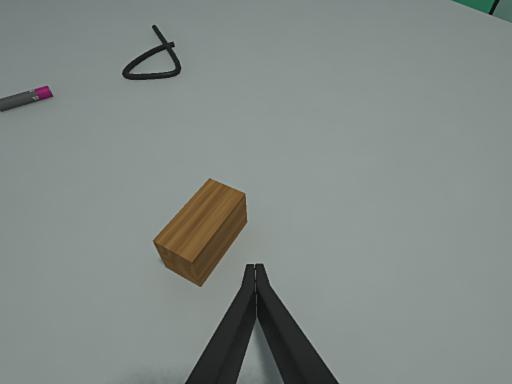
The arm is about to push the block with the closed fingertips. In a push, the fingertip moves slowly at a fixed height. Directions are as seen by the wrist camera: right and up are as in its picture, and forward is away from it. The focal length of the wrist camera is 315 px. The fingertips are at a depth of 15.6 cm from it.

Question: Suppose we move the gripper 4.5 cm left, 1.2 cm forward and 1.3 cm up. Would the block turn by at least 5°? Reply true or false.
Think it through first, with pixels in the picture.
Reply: The push goes from (255, 279) to (170, 248).
In the picture, it goes mostly left.
The center of mass is at (205, 230).
The push's line passes below the center of mass.
Pushing left, below the center of mass, turns it clockwise.
Answer: true

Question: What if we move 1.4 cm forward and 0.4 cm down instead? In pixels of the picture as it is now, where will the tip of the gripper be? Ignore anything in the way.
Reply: (255, 279)

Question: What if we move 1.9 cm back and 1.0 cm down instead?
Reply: (255, 314)

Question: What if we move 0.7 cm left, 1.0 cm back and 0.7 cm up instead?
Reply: (240, 269)

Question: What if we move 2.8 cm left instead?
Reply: (198, 279)
